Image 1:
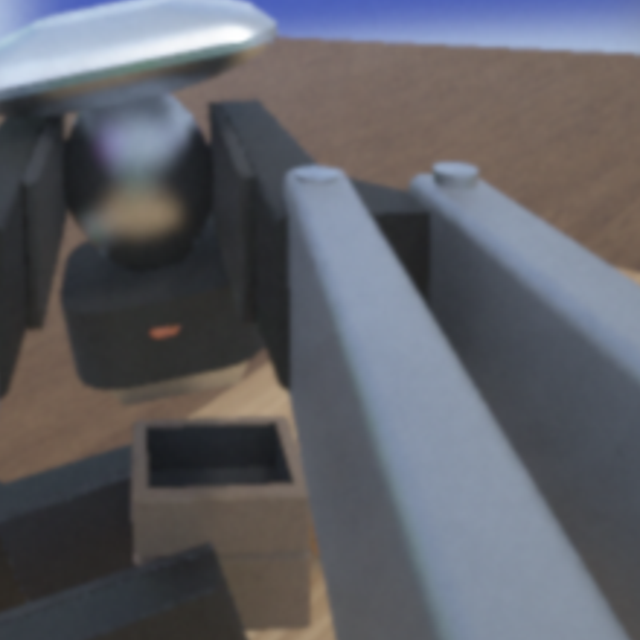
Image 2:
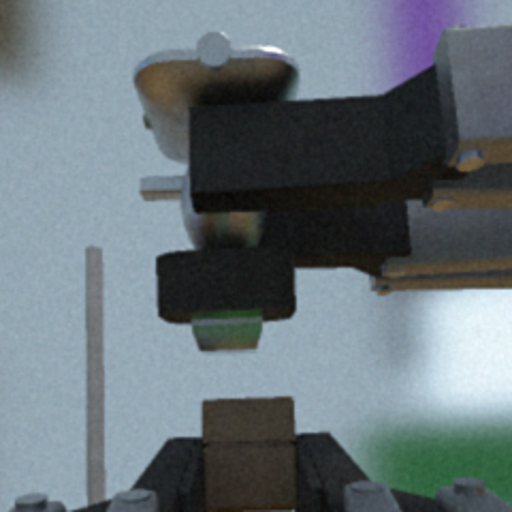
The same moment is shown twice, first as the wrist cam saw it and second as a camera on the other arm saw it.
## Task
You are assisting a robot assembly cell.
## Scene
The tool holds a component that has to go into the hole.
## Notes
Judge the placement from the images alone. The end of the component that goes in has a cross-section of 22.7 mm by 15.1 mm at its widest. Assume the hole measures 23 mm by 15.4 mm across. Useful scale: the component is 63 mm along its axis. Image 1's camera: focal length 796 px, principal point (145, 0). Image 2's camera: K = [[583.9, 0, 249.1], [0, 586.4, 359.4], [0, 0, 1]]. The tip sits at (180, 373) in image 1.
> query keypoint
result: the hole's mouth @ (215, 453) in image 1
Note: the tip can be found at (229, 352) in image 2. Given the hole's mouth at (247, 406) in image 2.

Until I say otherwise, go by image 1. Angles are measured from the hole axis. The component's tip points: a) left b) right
b
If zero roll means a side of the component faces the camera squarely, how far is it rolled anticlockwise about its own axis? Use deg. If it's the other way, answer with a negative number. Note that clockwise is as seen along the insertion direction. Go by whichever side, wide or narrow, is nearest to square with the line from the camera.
-3
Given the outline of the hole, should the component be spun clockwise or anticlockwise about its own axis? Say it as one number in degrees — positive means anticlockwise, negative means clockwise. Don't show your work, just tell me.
0
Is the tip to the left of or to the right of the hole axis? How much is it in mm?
5.7 mm left
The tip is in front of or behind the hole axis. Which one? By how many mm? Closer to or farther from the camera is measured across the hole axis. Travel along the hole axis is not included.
3.4 mm behind
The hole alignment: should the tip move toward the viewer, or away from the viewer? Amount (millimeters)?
3.4 mm toward
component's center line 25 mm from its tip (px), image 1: (150, 232)
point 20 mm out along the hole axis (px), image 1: (214, 338)
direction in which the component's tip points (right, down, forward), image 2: [0.04, 1.00, -0.04]
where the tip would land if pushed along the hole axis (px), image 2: (231, 403)
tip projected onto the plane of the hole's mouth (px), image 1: (181, 440)
